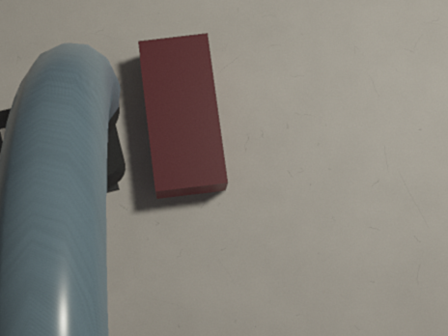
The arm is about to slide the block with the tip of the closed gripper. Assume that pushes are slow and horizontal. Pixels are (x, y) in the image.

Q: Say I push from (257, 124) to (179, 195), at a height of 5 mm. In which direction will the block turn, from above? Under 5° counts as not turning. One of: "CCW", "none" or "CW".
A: CW
